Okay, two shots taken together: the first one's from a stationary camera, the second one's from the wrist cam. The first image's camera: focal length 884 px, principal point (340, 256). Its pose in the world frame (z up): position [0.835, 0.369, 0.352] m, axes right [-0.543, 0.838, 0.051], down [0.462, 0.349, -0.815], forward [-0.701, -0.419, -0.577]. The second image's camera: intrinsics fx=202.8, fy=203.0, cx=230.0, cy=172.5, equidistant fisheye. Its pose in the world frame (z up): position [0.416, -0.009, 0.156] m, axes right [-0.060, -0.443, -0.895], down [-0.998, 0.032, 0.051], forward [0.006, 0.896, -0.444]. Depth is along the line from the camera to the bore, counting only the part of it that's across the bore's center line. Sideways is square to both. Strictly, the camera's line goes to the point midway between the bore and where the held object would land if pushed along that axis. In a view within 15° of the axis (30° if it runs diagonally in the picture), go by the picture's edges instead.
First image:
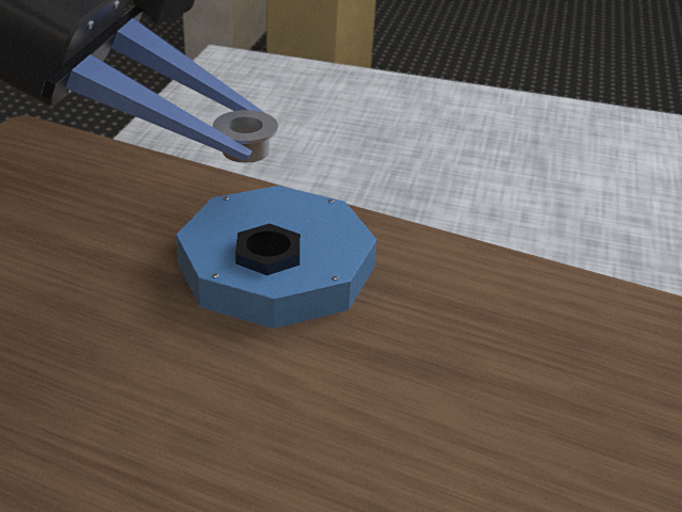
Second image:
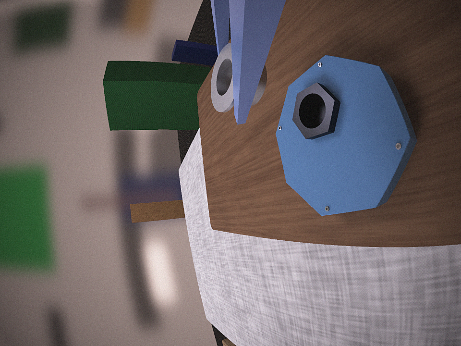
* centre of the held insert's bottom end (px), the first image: (246, 150)
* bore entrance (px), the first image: (268, 243)
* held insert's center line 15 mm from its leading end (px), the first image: (245, 128)
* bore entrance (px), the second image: (311, 110)
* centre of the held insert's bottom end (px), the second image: (252, 82)
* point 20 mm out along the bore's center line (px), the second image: (293, 106)
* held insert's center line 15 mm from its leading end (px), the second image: (227, 77)
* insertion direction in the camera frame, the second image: [0.89, -0.05, 0.44]
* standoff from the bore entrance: 63.9 mm
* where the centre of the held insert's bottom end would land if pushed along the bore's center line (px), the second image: (323, 100)
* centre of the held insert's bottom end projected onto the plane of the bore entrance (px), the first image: (247, 239)
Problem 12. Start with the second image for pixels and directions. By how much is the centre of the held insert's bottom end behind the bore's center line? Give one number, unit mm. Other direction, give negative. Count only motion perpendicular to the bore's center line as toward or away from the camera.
-9.9
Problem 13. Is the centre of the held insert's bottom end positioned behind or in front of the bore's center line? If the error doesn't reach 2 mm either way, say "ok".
in front
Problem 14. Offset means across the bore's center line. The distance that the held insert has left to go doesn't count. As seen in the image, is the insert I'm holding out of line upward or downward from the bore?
upward
